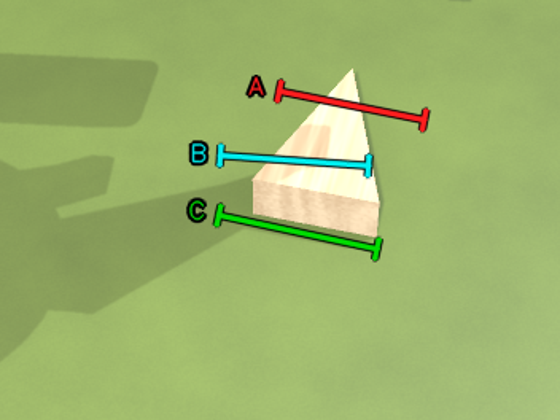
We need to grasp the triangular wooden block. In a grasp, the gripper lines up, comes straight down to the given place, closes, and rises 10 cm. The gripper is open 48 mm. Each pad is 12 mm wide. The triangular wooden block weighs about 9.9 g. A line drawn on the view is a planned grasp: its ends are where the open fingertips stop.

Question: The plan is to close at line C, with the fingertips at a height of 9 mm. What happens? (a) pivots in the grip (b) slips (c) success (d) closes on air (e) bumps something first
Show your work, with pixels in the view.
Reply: Open fingertips: (218, 215) and (376, 249)
Way in: clear.
Between the pads: nothing. They close 4 mm to the side of it.
Answer: d
